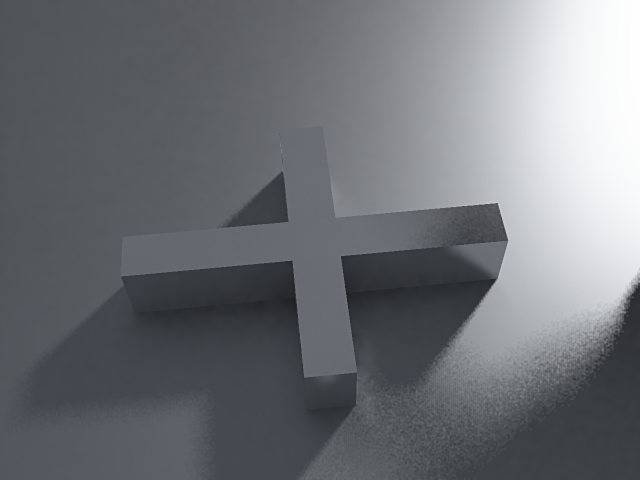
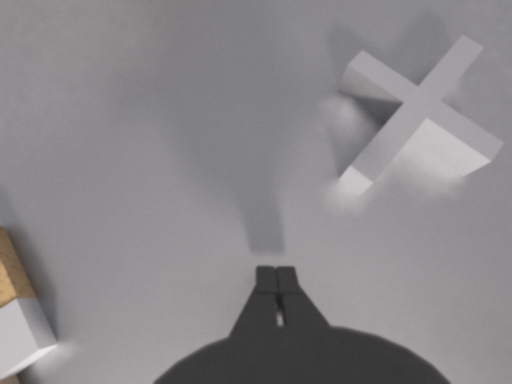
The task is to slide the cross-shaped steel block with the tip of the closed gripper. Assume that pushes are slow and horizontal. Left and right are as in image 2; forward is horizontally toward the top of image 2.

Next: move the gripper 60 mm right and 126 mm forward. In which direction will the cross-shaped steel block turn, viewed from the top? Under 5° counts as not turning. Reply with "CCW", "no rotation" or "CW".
CW

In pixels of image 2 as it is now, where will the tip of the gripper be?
(368, 62)
